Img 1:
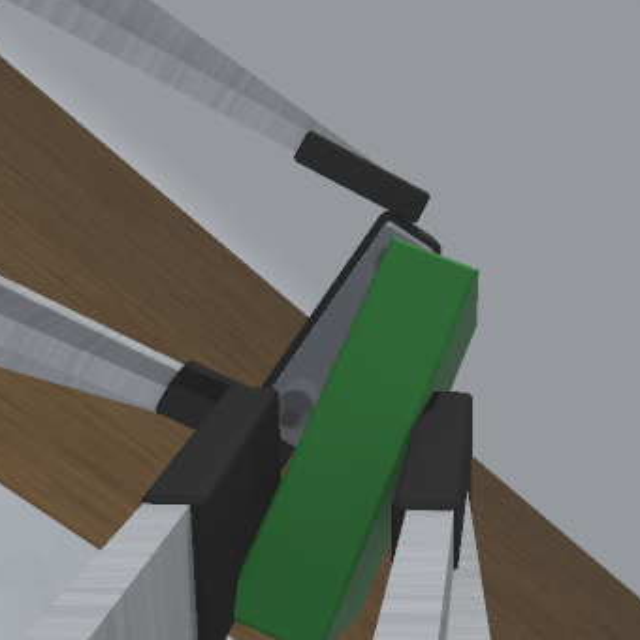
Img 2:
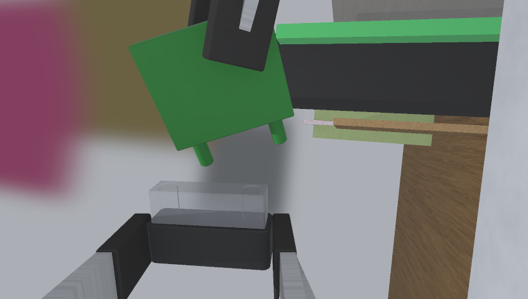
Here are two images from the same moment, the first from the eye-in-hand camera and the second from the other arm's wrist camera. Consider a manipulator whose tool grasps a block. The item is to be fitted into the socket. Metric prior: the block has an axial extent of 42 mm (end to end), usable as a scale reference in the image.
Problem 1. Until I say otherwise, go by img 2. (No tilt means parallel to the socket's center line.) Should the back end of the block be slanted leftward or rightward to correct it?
It should be slanted rightward.
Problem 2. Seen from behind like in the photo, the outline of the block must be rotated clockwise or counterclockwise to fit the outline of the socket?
clockwise
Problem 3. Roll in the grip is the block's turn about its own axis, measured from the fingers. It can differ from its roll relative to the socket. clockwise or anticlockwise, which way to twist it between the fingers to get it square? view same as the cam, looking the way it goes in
anticlockwise
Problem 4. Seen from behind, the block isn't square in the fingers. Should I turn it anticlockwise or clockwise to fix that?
anticlockwise
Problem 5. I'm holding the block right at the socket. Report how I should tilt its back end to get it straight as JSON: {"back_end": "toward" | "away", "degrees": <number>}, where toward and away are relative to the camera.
{"back_end": "away", "degrees": 11.1}
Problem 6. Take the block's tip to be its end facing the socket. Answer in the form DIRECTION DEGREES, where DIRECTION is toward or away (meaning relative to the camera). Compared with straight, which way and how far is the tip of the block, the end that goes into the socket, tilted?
away 11.1
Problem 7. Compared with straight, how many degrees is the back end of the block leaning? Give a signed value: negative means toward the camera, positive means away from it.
-11.1°
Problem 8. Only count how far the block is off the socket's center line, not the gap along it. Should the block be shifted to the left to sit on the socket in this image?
Yes
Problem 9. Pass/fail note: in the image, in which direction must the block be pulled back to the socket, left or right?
Left
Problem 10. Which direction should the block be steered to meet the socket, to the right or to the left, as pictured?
It should be steered to the left.
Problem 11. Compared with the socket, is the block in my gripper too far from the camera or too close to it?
It's too far from the camera.
